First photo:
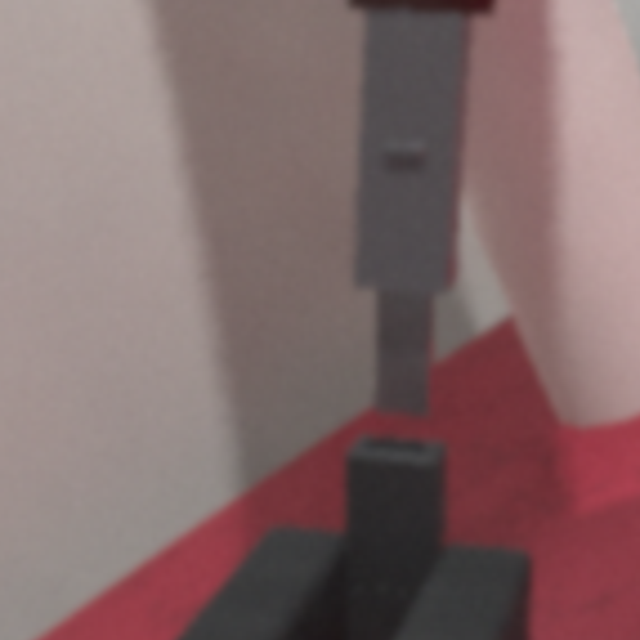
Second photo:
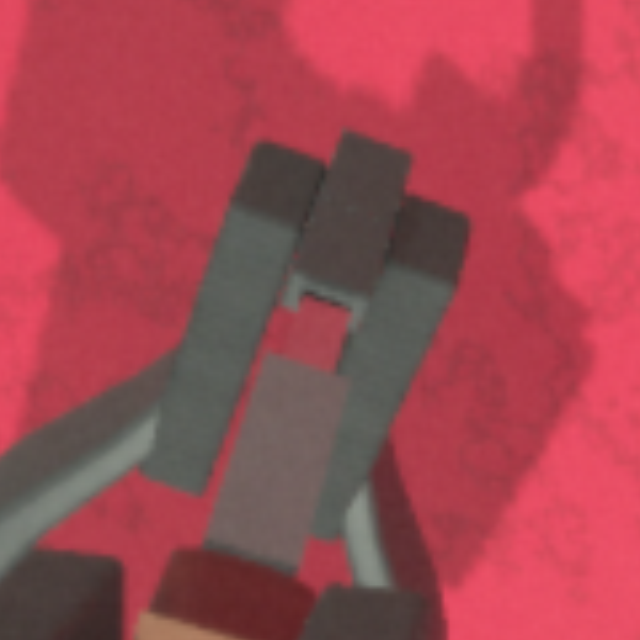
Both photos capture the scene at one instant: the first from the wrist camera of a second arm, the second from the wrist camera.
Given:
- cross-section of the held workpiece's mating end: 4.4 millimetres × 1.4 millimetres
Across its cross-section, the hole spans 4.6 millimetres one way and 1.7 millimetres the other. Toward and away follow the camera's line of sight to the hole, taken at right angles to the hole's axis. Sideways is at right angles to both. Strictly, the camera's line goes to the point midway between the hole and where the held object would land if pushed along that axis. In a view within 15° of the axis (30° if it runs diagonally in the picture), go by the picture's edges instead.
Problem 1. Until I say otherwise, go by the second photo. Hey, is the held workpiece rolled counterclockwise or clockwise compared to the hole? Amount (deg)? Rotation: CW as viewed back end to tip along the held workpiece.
Can't tell exactly from this view: probably between 15° clockwise and 18° counterclockwise. I'd look again from closer, or from another side.

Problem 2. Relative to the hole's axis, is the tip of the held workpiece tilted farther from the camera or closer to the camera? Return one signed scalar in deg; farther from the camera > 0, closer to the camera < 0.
0

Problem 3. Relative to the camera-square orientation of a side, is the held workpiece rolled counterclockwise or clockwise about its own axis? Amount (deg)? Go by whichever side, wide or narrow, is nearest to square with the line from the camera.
Unclear from this view: probably between 26° clockwise and 7° counterclockwise. A closer look or another angle would help.

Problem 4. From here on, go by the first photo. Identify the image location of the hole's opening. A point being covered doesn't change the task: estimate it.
(397, 445)

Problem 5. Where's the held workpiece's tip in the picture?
(402, 411)

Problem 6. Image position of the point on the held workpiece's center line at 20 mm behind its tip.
(411, 162)

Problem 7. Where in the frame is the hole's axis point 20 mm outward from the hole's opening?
(405, 195)

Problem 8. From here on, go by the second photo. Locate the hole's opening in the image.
(324, 304)

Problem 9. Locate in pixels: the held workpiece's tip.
(325, 309)

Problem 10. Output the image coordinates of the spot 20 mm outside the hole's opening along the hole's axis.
(276, 458)

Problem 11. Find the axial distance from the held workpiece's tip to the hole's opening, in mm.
2

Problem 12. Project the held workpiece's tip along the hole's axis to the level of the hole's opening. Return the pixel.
(330, 293)

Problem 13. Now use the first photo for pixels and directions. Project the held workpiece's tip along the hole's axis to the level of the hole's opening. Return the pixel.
(402, 440)
